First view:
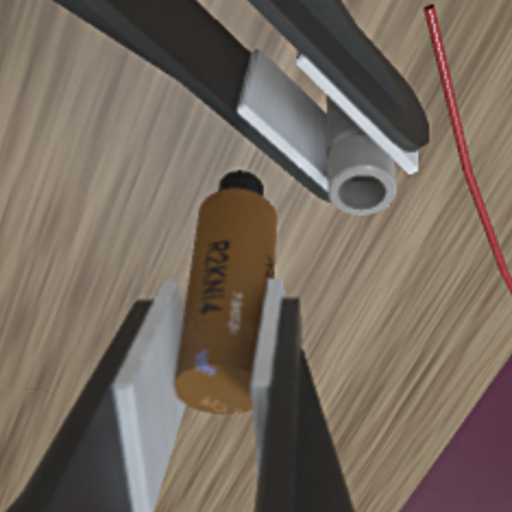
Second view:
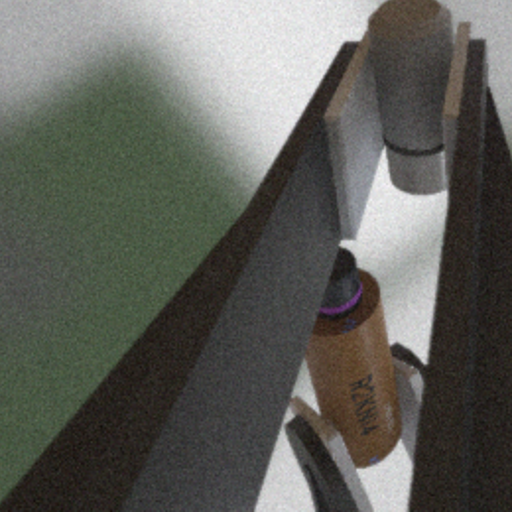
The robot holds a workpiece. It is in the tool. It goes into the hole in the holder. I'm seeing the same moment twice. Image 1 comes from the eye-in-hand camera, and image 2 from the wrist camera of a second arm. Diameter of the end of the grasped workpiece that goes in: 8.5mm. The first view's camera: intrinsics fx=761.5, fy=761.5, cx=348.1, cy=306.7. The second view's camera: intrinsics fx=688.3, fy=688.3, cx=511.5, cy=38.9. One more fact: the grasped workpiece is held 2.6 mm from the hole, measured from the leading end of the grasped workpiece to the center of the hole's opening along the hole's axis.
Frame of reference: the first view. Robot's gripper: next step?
Move the workpiece 23.7 mm right and 3.7 mm farther from the camera. Then slide it straight in.
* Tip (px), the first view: [241, 186]
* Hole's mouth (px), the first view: [362, 192]
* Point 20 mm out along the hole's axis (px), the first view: [366, 269]
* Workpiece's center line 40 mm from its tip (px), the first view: [224, 358]
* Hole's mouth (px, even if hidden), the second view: [426, 171]
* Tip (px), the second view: [329, 264]
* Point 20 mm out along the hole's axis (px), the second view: [434, 247]
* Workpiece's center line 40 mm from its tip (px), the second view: [361, 412]
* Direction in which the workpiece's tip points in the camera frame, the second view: [-0.02, -0.87, -0.49]
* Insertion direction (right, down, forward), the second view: [-0.02, -0.86, -0.51]
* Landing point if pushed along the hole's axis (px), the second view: [327, 253]
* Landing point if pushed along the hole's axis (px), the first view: [242, 176]
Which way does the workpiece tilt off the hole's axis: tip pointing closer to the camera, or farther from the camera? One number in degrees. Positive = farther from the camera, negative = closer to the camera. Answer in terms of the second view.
1
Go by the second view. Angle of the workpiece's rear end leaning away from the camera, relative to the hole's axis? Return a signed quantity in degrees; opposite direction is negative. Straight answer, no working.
-1
